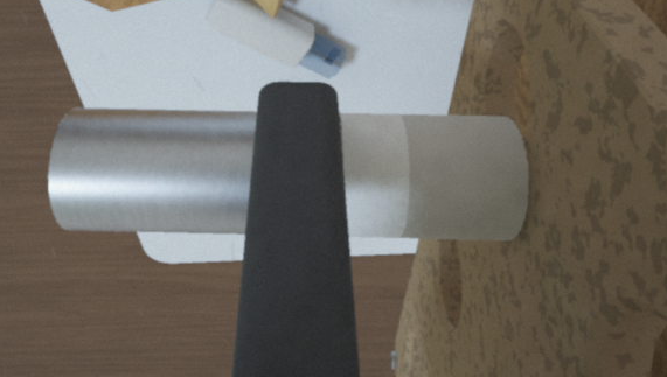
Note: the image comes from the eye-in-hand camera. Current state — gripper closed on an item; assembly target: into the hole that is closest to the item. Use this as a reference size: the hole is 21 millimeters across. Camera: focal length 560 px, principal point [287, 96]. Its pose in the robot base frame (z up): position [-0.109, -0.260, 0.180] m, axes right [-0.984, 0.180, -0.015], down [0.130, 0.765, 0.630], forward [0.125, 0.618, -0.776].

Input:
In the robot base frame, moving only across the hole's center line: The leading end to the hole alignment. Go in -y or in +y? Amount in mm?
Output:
-y, 6.9 mm
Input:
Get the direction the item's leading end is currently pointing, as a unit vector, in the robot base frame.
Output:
[-0.98, 0.18, 0.01]
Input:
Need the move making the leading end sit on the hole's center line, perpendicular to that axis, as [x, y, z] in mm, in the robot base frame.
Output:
[-1.2, -6.9, -10.7]
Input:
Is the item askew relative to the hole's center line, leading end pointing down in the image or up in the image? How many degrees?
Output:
Down, 1°
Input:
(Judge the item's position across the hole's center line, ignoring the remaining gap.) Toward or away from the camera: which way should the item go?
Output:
Away from the camera
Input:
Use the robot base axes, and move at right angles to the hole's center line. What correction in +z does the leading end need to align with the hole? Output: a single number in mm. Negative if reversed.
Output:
-10.7
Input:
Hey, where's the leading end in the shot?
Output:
[505, 177]
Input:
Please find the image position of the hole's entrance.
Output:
[498, 95]
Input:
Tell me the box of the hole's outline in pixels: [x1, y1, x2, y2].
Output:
[477, 28, 526, 162]
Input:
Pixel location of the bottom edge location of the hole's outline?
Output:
[500, 162]
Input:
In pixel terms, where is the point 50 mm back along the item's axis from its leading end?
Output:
[171, 170]
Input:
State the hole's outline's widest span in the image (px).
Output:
134 px
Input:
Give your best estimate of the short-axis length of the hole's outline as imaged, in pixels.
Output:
49 px
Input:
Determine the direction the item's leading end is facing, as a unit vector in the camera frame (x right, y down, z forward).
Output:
[1.00, 0.02, -0.02]
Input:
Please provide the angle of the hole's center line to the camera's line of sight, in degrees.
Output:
70°
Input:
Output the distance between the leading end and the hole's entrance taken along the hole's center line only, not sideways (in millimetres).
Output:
0.3 mm
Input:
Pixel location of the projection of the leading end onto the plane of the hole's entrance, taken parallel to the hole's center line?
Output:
[507, 177]
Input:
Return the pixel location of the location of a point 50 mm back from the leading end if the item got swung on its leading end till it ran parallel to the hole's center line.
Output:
[171, 175]
